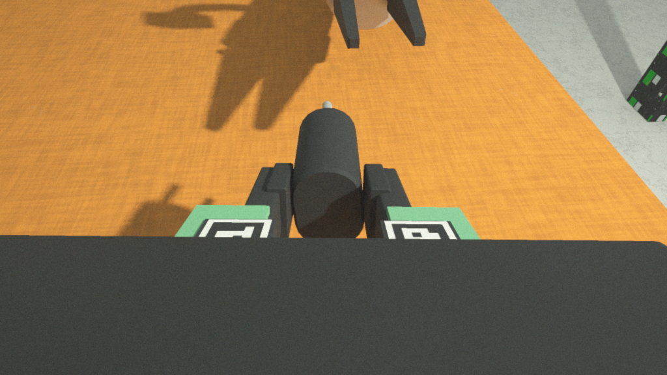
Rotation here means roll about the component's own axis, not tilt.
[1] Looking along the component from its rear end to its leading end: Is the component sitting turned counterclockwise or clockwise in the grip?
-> Counterclockwise
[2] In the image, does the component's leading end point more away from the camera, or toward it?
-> Away
